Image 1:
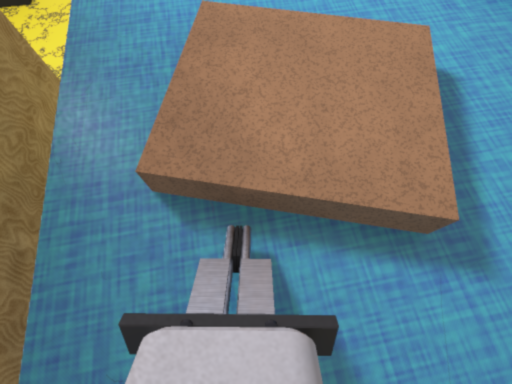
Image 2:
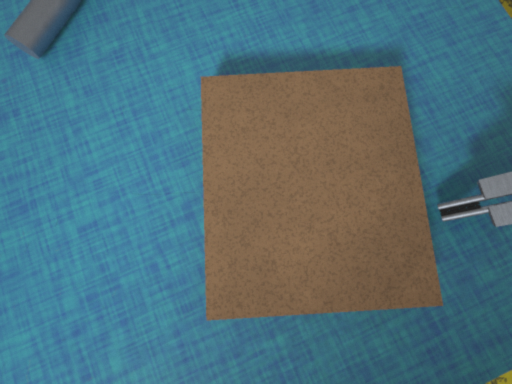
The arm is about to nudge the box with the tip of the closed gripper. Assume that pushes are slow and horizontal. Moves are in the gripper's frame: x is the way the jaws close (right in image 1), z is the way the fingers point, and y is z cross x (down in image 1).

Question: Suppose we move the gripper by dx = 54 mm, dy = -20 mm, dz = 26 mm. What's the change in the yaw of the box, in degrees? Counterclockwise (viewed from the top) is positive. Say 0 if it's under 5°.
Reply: 11

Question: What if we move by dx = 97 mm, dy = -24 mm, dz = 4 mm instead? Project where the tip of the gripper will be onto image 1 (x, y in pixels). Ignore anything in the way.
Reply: [392, 200]
